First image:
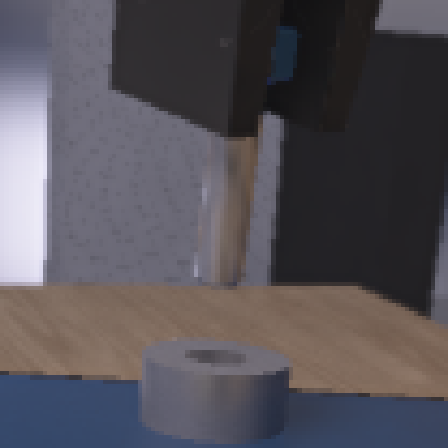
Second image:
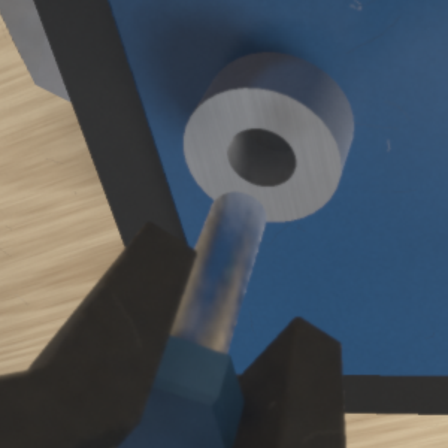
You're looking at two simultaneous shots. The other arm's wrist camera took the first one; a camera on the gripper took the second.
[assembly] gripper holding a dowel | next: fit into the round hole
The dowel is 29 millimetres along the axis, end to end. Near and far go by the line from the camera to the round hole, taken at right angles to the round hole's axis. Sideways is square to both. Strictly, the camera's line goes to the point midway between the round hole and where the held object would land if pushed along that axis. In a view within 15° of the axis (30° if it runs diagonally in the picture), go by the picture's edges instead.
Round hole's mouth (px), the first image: [217, 356]
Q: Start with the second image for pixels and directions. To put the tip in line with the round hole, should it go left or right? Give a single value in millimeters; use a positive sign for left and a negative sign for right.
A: 0.2
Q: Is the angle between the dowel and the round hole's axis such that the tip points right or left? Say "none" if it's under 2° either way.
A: Left
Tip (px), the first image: [217, 283]
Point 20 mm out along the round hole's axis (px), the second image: [206, 278]
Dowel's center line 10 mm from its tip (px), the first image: [227, 199]
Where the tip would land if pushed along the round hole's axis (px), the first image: [212, 356]
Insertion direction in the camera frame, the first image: [-0.08, 0.93, 0.36]
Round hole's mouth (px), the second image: [261, 158]
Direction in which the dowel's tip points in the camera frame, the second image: [0.06, -0.49, 0.87]
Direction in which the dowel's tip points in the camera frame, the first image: [-0.12, 0.89, 0.44]
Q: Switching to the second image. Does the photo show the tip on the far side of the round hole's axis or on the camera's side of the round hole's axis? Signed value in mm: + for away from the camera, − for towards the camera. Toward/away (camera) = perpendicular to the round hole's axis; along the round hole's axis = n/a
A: 0.6
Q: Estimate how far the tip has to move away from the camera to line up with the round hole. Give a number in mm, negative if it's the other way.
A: -0.6
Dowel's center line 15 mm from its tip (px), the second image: [206, 307]
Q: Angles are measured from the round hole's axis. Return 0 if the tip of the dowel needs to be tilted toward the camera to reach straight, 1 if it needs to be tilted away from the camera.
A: 0
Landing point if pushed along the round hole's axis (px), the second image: [261, 162]
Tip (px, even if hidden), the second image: [239, 211]
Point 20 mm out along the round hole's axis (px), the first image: [229, 188]
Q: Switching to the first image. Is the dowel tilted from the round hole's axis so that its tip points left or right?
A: Left
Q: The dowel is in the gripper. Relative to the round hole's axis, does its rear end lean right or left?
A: Right
